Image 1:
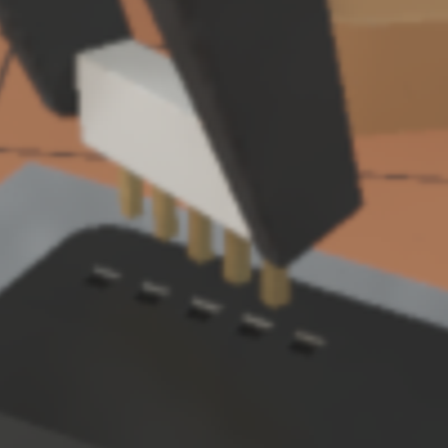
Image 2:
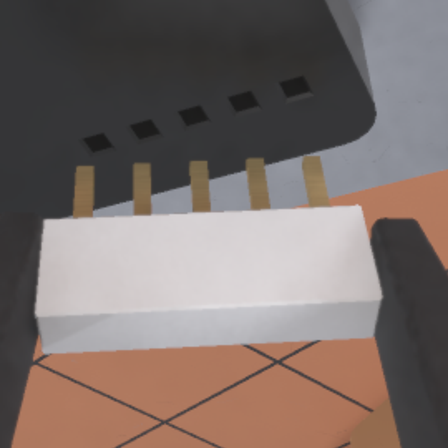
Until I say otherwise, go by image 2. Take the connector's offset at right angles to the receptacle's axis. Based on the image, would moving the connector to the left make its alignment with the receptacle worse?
No

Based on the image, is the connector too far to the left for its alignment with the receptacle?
No

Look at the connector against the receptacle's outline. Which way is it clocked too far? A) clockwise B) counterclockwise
A

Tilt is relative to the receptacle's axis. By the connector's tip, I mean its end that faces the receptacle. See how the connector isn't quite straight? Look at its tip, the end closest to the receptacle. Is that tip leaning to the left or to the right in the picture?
Left

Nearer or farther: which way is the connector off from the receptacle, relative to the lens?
Farther

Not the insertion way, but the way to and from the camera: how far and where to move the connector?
1 mm closer to the camera
